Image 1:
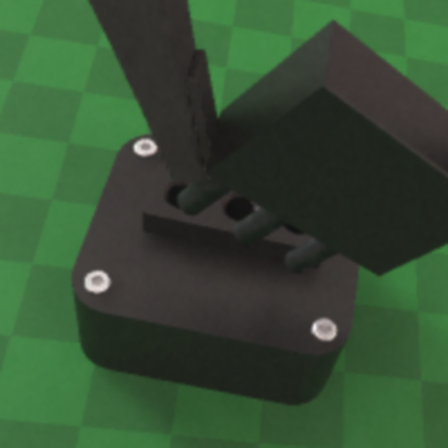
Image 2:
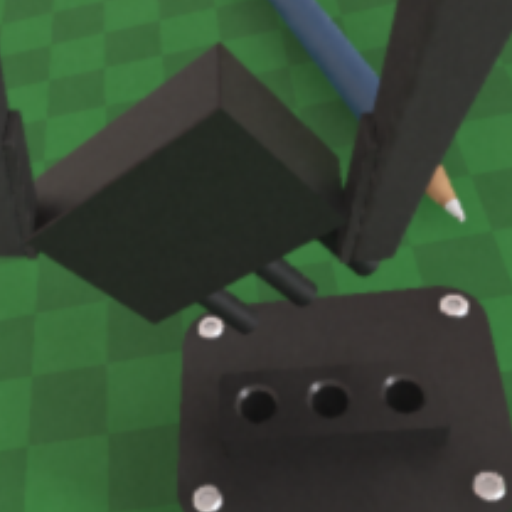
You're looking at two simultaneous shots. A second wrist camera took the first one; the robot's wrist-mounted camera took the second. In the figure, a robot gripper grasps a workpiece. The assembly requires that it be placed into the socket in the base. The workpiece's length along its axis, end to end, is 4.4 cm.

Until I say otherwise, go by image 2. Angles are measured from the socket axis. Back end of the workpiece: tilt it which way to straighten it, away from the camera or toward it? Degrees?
Toward the camera, 2°

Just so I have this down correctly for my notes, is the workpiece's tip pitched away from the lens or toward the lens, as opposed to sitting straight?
Toward

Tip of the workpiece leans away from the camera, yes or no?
No

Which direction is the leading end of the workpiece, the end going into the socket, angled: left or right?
right

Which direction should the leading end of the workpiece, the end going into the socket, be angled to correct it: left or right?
left

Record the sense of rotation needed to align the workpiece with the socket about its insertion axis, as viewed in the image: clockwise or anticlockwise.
clockwise

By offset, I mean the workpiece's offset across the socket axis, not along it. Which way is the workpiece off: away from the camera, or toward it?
away

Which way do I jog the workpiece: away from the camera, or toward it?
toward

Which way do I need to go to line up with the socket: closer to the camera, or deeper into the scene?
Closer to the camera.

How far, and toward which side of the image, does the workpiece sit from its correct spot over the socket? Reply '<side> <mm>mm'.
left 1.3mm
